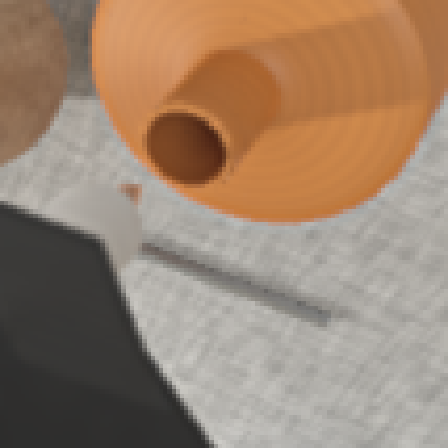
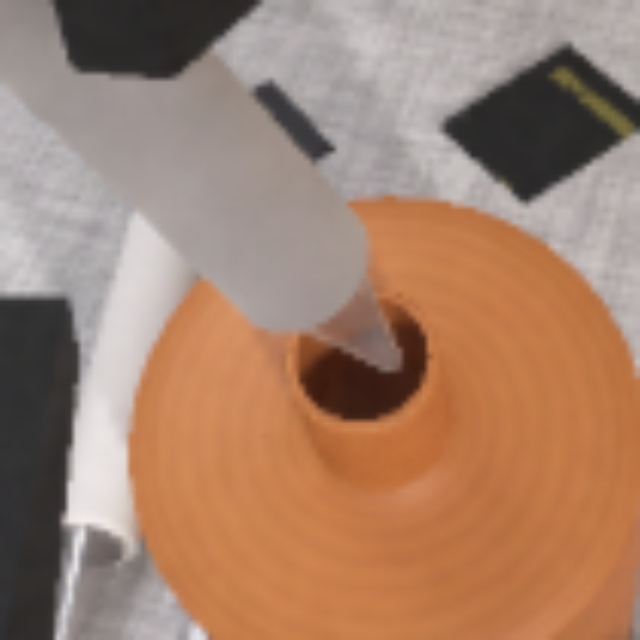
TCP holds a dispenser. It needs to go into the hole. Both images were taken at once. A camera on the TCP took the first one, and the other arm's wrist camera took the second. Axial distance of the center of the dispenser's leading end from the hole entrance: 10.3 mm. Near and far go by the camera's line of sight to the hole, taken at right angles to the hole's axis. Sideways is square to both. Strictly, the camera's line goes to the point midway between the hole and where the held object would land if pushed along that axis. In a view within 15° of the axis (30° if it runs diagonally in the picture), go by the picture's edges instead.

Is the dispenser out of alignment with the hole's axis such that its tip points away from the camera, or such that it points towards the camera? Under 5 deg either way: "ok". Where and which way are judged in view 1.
away
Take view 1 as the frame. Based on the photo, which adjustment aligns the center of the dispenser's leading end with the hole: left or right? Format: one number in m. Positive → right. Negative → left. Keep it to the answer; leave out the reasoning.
0.0019
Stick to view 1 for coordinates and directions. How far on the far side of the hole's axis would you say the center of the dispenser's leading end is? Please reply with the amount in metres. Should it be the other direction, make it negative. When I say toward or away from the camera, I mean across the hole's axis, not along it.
0.0058
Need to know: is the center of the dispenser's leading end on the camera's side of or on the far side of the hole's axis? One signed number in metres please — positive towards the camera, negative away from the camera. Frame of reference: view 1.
-0.0058
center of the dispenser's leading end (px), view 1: (135, 189)
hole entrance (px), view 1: (185, 149)
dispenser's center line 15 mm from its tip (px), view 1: (111, 211)
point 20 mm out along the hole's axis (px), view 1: (138, 204)
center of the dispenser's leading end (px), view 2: (392, 362)
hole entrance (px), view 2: (361, 357)
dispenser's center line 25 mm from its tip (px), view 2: (295, 260)
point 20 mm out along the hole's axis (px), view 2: (342, 295)
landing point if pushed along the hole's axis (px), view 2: (400, 392)
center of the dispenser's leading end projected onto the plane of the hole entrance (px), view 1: (159, 162)
